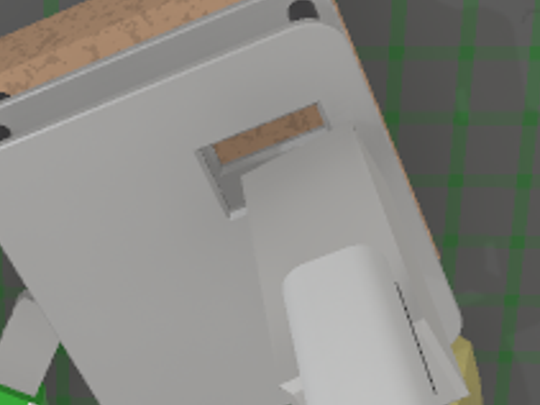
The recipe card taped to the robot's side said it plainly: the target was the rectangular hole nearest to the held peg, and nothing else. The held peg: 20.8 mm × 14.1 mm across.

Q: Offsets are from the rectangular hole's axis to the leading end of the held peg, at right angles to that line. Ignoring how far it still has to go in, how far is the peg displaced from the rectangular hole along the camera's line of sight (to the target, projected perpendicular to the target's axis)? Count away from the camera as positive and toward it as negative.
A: +4.3 mm

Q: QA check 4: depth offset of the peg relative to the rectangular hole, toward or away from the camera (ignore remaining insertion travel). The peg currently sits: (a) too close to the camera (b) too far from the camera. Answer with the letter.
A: b
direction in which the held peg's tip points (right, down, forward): [0.01, -0.43, 0.90]

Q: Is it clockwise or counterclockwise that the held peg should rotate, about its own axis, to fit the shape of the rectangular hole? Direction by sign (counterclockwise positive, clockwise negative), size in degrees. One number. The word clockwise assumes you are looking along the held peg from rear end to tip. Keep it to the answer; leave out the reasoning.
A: -6

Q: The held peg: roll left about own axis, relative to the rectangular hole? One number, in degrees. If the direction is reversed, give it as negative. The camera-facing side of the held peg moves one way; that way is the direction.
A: 6
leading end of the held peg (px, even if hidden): x=312, y=176
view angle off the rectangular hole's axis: 34°
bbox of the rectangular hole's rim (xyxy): [200, 107, 345, 215]

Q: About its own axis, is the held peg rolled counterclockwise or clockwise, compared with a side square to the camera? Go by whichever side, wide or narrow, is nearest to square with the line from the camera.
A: counterclockwise

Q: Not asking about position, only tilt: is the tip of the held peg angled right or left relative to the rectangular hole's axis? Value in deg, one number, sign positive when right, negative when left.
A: 0

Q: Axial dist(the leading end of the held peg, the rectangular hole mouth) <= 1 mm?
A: yes
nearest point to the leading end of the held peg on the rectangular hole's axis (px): x=273, y=165
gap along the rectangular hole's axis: 0.8 mm

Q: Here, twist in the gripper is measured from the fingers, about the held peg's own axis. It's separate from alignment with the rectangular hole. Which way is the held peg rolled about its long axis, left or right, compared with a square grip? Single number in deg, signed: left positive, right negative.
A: 6
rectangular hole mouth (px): x=273, y=162

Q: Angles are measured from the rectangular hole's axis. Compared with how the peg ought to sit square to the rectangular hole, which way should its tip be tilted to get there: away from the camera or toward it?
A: Toward it
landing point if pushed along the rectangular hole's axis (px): x=311, y=173
